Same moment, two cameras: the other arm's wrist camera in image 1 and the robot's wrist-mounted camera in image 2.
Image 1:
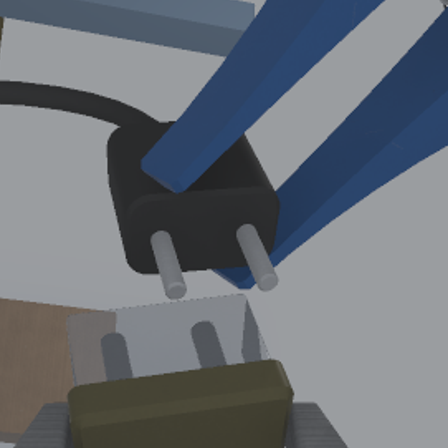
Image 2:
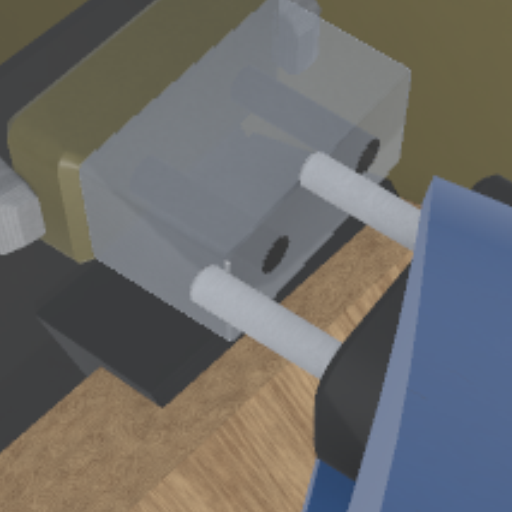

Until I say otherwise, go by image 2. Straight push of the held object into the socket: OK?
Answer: No. Roll the held object 2.0° clockwise, as seen from its tail end. Move the held object 5.6 mm up in the image and 16.0 mm away from the camera. Then guide it straight in.
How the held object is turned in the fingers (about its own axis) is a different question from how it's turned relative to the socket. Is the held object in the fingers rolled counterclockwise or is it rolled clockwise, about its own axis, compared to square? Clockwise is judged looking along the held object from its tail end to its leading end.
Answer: Counterclockwise
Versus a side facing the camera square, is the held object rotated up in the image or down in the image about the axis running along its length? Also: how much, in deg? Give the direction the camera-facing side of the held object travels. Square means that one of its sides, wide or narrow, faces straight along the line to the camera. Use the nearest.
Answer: Up, 29.9°
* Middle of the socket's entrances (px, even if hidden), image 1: (158, 336)
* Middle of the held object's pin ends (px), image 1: (223, 288)
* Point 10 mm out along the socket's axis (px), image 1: (150, 306)
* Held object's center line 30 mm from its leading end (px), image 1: (193, 207)
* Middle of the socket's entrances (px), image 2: (323, 204)
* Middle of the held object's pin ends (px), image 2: (256, 221)
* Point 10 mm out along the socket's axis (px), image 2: (393, 245)
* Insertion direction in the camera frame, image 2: [-0.85, -0.51, 0.14]
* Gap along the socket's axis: 0.1 mm
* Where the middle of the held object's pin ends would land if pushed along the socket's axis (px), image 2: (254, 221)
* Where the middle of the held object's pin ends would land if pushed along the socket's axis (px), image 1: (223, 288)
